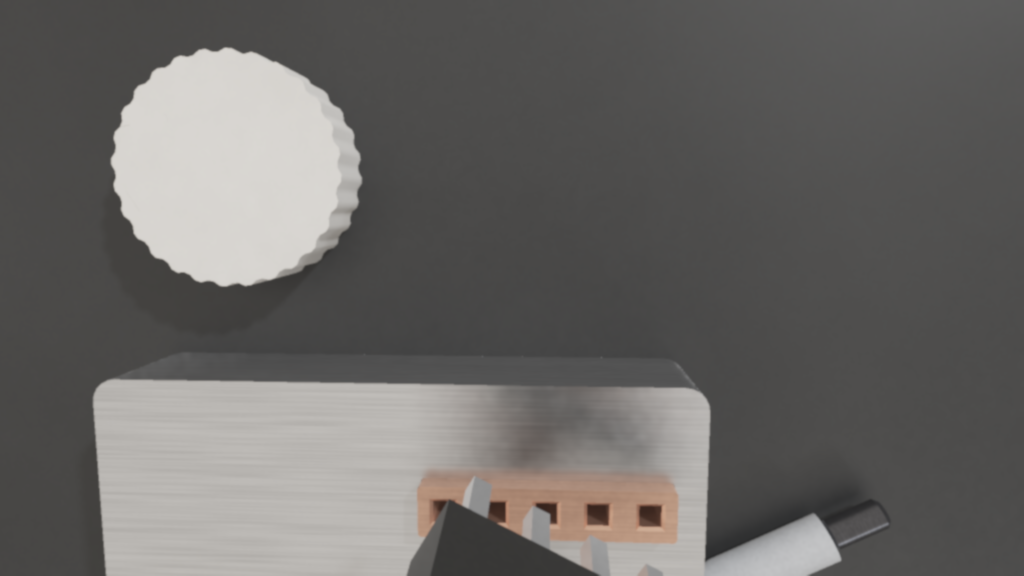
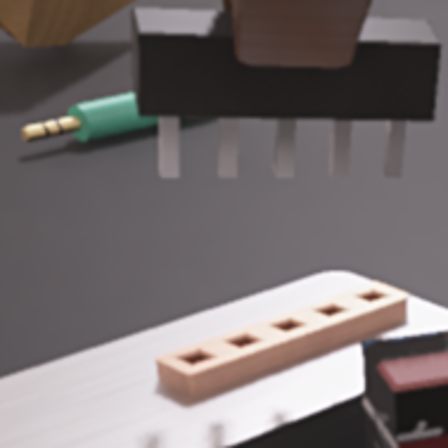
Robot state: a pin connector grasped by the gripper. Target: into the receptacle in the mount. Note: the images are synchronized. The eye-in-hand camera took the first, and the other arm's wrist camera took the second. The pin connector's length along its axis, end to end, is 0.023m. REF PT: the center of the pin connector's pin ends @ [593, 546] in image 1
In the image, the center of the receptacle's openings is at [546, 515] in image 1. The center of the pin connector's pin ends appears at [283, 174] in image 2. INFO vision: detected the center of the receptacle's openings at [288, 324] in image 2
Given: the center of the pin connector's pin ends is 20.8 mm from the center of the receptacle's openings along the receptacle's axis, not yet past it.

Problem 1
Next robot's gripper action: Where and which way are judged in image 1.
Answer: Tilt the pin connector's tail end 11° closer to the camera, pivoting on its leading end. Twist it 29° counterclockwise, as seen from its tail end. Move the pin connector 6.2 mm left and 5.6 mm farther from the camera. Then slide it straight in.
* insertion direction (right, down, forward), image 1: [0.05, -0.12, 0.99]
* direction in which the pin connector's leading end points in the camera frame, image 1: [0.06, -0.30, 0.95]
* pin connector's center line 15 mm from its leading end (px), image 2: [288, 80]
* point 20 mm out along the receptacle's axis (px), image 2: [278, 197]
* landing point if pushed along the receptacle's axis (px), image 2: [293, 303]
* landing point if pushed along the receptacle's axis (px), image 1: [584, 478]
